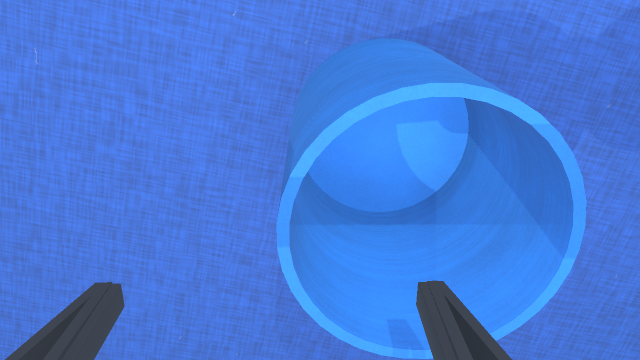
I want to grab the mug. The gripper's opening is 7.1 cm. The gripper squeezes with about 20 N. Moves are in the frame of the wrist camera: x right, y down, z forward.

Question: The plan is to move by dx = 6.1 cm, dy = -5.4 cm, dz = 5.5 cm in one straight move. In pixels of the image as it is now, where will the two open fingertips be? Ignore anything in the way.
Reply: (359, 106) and (558, 106)

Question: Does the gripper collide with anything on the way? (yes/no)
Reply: yes

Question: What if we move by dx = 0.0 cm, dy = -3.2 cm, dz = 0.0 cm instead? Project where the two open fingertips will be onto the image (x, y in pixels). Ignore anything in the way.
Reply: (123, 160) and (416, 160)

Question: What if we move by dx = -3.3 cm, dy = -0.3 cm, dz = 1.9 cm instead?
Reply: (32, 268) and (286, 267)
